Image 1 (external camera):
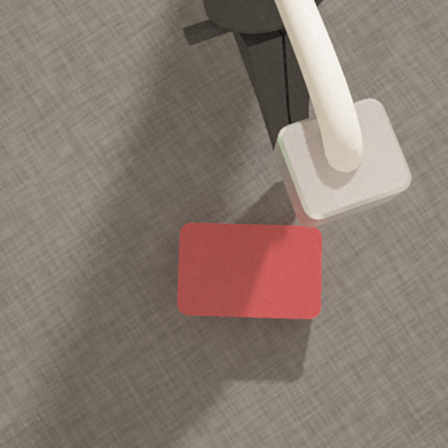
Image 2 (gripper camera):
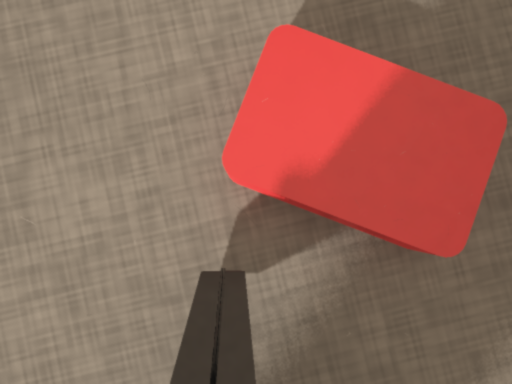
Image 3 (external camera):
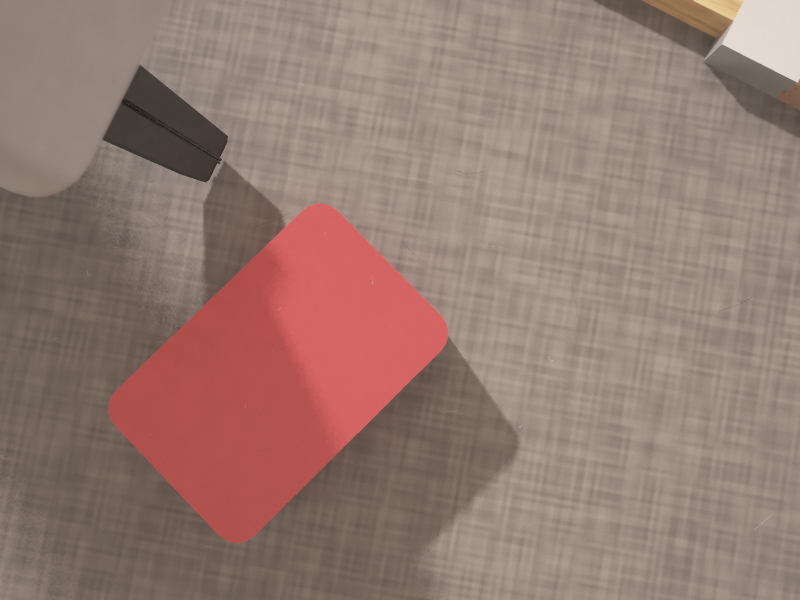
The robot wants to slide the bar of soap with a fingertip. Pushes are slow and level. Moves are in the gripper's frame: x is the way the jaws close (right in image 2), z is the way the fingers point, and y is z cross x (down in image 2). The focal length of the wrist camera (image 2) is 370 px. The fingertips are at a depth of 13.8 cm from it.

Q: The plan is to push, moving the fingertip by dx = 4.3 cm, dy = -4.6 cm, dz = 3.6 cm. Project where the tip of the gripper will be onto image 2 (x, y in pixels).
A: (336, 128)

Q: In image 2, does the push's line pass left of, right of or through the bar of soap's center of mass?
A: Left of it

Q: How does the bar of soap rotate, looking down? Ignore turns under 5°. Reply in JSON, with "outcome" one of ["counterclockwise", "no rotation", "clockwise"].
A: {"outcome": "clockwise"}
